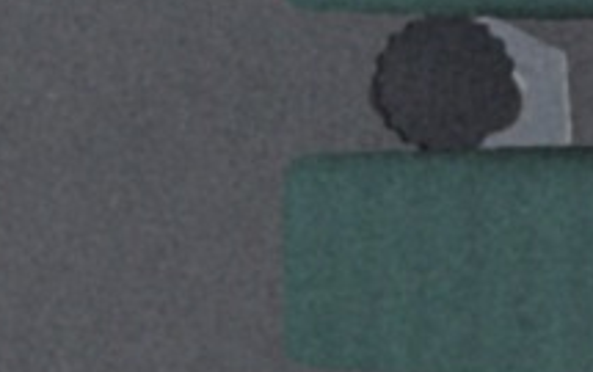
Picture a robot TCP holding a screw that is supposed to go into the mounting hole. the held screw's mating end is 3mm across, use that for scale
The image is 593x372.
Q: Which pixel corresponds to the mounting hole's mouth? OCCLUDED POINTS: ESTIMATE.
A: (495, 103)
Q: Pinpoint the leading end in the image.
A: (392, 96)
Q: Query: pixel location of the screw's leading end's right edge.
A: (417, 96)
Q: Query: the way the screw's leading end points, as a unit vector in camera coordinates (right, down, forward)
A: [-0.16, 0.05, 0.99]
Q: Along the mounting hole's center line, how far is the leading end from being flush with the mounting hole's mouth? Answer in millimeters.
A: Hard to tell from nearly end-on: probably 0 to 7 mm. A look from the side would help.
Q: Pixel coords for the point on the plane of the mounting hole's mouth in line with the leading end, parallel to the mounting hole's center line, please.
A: (388, 96)
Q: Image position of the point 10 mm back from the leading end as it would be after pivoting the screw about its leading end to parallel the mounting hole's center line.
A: (424, 97)
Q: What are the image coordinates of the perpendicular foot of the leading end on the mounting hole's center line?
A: (500, 103)
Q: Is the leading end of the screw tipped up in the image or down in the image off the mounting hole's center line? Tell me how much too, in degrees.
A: 3° down
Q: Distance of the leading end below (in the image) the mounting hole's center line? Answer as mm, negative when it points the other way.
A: 0
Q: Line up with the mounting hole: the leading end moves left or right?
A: Right
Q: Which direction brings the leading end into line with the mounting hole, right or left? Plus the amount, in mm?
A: 6 mm right
